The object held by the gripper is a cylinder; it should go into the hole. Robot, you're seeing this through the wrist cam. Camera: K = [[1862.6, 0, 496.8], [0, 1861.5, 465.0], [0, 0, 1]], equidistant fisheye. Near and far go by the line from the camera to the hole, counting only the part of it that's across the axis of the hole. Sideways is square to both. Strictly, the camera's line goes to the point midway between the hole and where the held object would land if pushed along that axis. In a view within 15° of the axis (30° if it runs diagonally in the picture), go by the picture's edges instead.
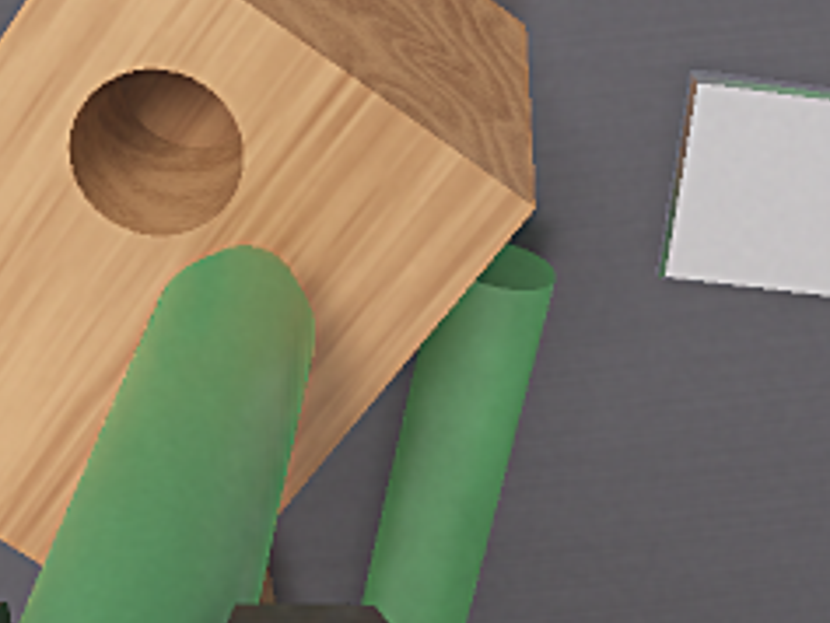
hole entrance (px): [155, 153]
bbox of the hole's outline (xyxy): [69, 68, 243, 235]
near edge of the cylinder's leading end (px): [264, 249]
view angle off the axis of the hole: 22°
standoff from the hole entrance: 1.7 mm
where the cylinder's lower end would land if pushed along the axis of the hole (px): [248, 286]
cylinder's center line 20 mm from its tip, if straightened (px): [210, 418]
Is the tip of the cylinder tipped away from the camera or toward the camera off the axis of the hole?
away
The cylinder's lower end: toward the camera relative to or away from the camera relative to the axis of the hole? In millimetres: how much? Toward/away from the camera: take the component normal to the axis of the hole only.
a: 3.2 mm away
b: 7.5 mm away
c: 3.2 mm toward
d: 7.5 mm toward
b
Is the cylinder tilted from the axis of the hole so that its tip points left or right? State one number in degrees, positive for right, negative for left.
+1
